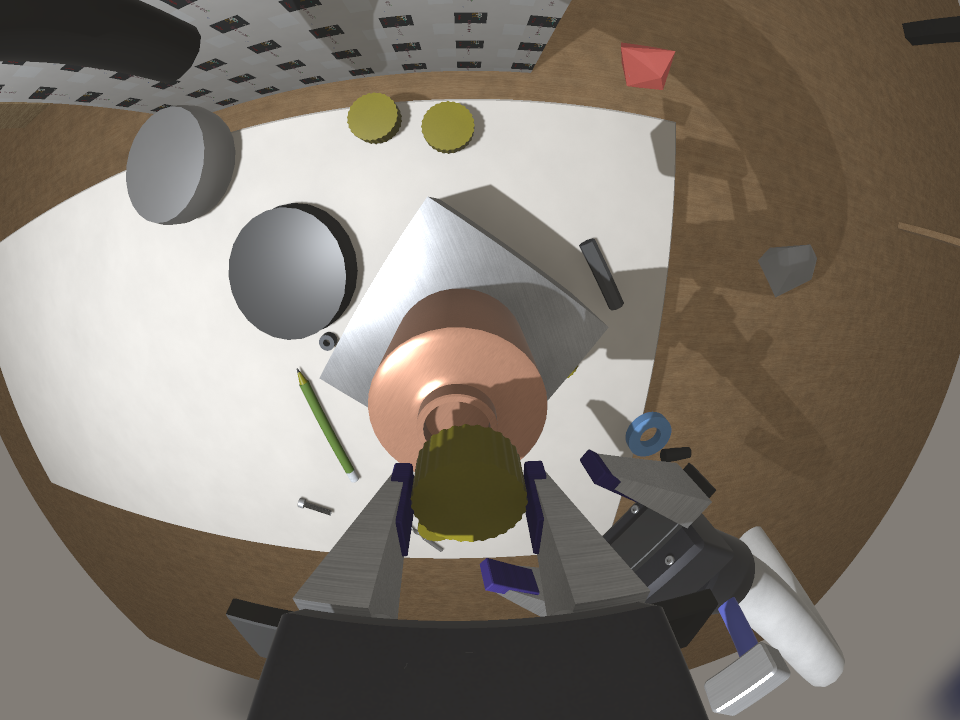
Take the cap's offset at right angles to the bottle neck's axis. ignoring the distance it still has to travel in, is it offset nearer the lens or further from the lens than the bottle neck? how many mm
further from the lens, 2.8 mm
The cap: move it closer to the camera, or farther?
Closer
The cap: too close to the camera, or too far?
Too far
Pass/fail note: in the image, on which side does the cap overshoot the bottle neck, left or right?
Right
